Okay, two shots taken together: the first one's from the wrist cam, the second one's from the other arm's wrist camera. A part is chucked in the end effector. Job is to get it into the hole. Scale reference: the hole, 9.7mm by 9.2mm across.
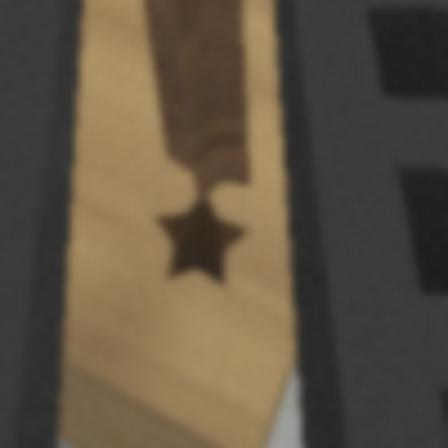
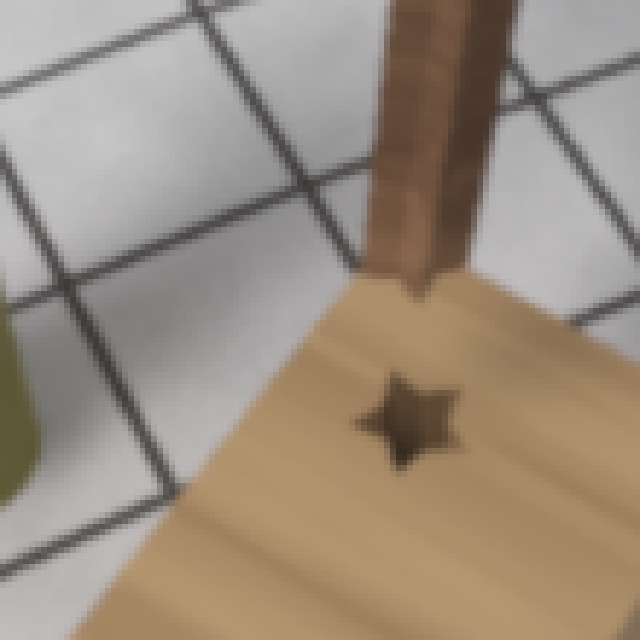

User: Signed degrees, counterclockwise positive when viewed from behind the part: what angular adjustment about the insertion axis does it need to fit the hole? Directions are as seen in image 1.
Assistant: -24
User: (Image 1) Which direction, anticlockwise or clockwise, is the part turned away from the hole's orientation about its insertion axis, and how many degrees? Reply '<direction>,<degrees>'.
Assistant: anticlockwise,24
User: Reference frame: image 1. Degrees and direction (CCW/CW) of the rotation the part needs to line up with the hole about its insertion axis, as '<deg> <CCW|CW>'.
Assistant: 24 CW
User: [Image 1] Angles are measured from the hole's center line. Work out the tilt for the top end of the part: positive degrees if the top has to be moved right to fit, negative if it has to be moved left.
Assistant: +4°
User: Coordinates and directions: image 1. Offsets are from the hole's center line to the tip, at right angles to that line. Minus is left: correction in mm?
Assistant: -1 mm
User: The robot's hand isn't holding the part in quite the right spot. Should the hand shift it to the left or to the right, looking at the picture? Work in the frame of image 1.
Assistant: It should shift it to the left.
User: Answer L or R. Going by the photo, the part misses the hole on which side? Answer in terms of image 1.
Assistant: R
